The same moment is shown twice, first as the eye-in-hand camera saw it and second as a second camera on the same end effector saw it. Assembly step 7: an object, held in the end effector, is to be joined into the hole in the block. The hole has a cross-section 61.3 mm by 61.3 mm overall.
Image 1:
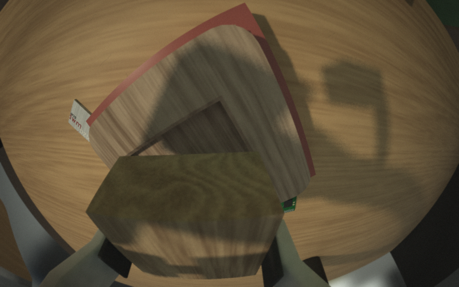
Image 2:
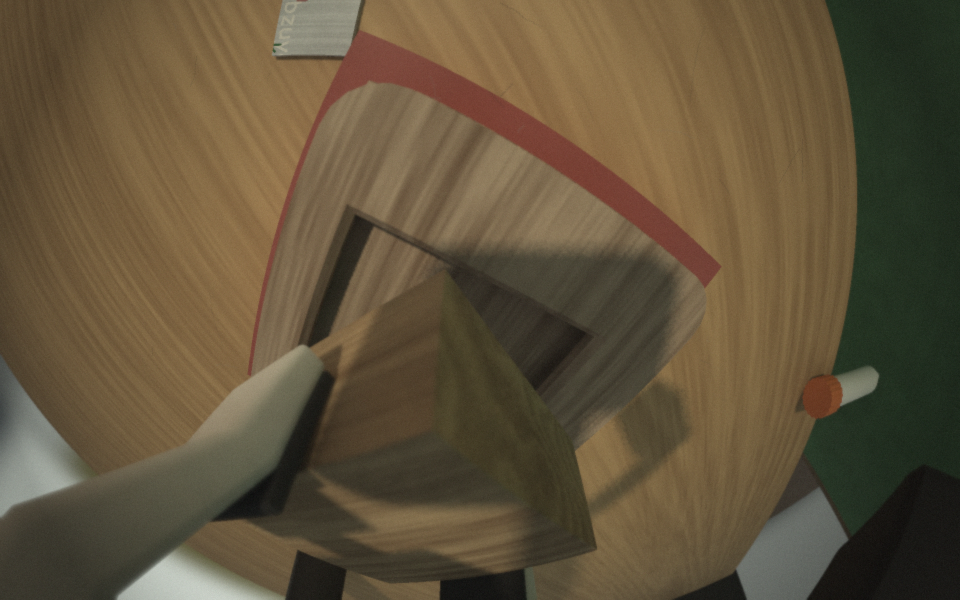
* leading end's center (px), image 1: [193, 203]
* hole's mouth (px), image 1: [198, 181]
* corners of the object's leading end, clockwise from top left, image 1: [120, 155], [258, 151], [246, 229], [155, 231]
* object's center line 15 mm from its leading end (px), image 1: [191, 230]
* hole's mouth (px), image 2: [423, 379]
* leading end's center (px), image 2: [411, 421]
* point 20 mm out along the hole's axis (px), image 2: [414, 443]
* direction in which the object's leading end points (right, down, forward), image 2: [-0.04, -0.55, 0.83]
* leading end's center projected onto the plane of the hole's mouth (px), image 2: [418, 378]
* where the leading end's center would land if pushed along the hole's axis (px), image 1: [196, 182]

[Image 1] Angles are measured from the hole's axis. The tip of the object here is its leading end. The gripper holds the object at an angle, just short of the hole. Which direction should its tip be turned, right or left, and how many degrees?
Right, 4 degrees

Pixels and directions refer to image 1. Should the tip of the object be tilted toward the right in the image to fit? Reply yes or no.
yes

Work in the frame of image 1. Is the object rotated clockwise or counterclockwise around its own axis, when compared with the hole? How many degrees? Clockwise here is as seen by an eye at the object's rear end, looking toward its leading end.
29 degrees clockwise

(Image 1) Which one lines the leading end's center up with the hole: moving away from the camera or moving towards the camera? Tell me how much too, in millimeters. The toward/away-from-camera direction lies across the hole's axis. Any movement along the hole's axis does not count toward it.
1.0 mm towards

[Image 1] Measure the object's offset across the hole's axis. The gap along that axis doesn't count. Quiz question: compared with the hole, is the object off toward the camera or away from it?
Away from it

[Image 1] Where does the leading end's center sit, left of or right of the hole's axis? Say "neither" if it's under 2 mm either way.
neither

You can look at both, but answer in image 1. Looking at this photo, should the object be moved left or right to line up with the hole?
It should be moved right.

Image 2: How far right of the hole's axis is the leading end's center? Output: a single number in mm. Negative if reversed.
-1.3

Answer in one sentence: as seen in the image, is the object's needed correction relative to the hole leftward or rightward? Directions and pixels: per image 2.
Its needed correction is rightward.
